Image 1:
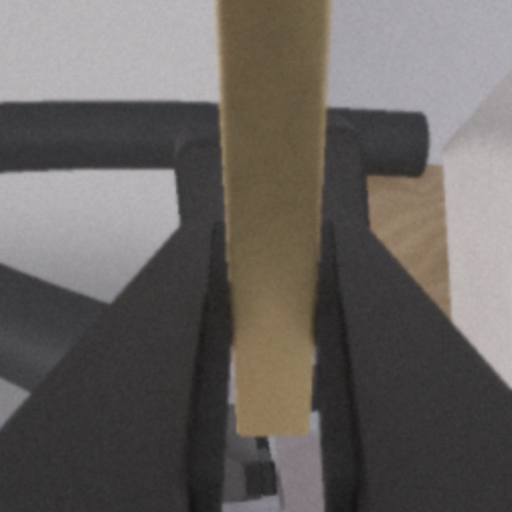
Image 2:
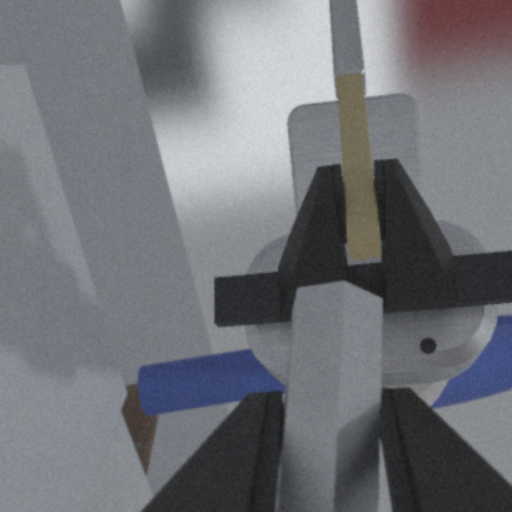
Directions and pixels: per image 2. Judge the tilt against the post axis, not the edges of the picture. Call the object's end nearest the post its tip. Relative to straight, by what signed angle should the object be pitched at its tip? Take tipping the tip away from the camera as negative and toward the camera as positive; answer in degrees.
-8°
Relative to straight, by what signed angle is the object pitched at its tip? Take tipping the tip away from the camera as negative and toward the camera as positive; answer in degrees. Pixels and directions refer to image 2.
+8°
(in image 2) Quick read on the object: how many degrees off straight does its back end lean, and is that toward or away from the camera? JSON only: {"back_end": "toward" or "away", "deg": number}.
{"back_end": "away", "deg": 8}
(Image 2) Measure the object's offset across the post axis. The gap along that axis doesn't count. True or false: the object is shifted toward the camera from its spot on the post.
True
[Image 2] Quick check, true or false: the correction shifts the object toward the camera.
False
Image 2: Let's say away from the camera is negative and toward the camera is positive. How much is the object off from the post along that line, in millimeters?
+16.0 mm
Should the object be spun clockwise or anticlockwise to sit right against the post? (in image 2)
anticlockwise
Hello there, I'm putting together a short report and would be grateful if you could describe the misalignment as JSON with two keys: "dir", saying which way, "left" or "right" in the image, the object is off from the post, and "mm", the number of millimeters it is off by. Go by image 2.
{"dir": "left", "mm": 5.4}
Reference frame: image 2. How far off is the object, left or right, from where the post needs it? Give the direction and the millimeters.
5.4 mm left
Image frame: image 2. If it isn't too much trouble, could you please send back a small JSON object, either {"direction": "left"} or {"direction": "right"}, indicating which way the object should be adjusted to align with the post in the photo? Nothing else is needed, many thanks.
{"direction": "right"}
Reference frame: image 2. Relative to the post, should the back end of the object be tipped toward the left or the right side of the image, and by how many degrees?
Toward the right side, 6 degrees
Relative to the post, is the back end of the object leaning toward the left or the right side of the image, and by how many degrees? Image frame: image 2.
Toward the left side, 6 degrees
